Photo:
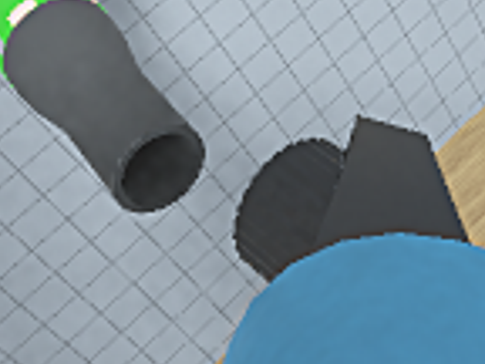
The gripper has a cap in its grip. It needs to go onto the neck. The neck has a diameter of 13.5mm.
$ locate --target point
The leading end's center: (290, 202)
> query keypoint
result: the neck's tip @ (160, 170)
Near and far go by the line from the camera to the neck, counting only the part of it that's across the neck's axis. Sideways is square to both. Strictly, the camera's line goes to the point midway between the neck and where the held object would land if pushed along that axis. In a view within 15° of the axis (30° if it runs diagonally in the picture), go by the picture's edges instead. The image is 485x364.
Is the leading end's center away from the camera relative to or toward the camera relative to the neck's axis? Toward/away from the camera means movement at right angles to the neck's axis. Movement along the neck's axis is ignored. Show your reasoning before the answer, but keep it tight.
Leading end at (290, 202), neck at (160, 170)
Gap along the axis ≈ 10.6 mm
Pushed straight on, it lands at (250, 160)
Its miss has a component of 53.6 px away from the camera
Scale that way ≈ 5.16 px/mm
Offset = 53.6 / 5.16 = 10.4 mm
Answer: Away

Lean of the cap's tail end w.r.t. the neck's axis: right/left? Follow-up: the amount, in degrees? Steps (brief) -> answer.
Leading end at (290, 202)
10 mm back along its center line: (340, 241)
If it were straight, that would be at (332, 246)
The difference has a component of 9.7 px right
At about 8.04 px/mm, that's 9.7 / 8.04 = 1.2 mm
Its tail end leans asin(1.2 / 10) = 7° that way, so its leading end points left
Answer: Right, 7°

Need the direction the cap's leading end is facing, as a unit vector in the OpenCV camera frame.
[-0.67, -0.32, 0.67]

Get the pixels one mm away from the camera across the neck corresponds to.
5.4

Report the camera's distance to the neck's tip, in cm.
15.9 cm
